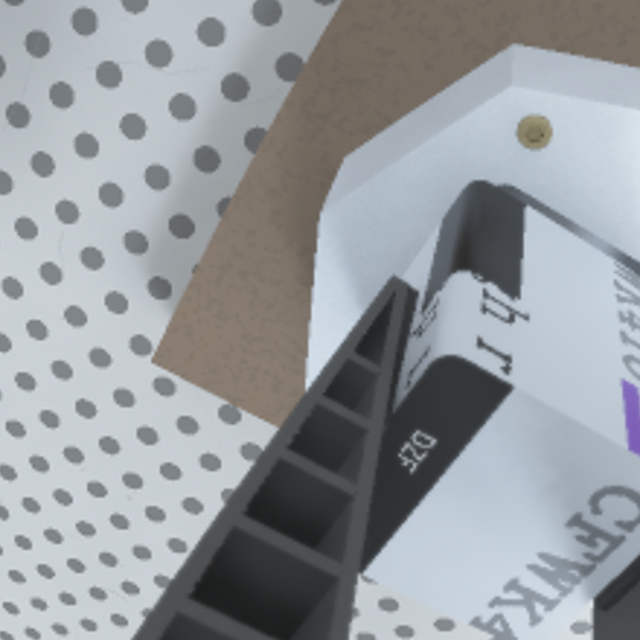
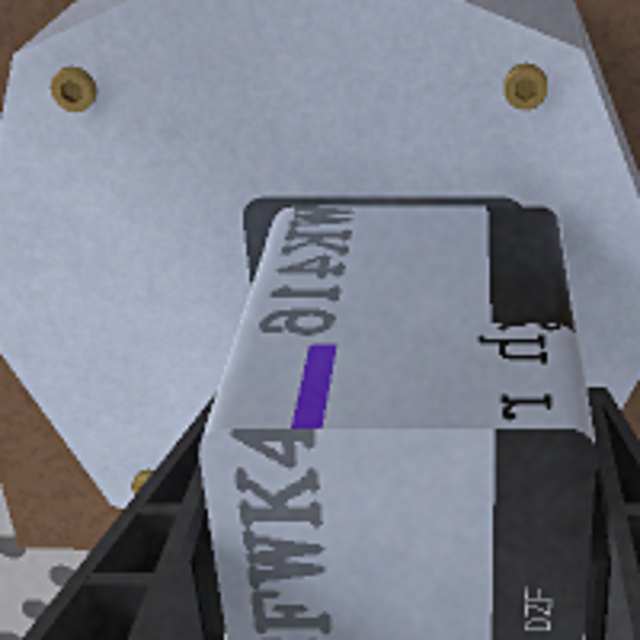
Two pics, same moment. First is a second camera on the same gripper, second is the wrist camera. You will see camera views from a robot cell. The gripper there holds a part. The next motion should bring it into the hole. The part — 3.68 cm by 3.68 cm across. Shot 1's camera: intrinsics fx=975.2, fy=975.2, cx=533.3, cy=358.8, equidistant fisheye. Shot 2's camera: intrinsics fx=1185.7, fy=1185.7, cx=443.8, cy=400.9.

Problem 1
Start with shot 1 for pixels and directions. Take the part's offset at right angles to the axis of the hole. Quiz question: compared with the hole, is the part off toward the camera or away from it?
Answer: Toward it

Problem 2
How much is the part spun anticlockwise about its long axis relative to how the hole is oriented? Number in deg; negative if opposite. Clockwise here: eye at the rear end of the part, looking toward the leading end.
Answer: -0.5

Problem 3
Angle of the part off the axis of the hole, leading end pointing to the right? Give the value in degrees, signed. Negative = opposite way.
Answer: 1.2

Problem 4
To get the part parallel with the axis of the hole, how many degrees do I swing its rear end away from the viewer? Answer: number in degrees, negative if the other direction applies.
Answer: 0.9

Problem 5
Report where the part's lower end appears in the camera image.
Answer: (508, 316)

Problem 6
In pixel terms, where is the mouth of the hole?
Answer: (532, 316)

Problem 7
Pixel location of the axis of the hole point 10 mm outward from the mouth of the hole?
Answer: (532, 349)

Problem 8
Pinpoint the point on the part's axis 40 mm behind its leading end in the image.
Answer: (497, 471)

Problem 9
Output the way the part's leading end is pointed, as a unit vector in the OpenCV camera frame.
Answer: [0.02, -0.55, 0.84]

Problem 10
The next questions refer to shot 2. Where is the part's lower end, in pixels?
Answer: (419, 333)

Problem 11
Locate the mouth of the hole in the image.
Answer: (388, 322)

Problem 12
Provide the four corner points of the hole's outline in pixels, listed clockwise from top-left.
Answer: (240, 197), (526, 196), (521, 434), (268, 432)

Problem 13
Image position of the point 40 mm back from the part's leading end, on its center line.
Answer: (406, 520)

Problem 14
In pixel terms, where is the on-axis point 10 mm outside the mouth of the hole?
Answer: (382, 360)

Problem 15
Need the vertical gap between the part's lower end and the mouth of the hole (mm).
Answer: 3.5 mm

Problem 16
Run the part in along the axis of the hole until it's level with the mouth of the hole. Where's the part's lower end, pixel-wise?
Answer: (420, 320)

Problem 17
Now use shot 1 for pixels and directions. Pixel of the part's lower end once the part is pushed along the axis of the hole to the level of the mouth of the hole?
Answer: (509, 305)
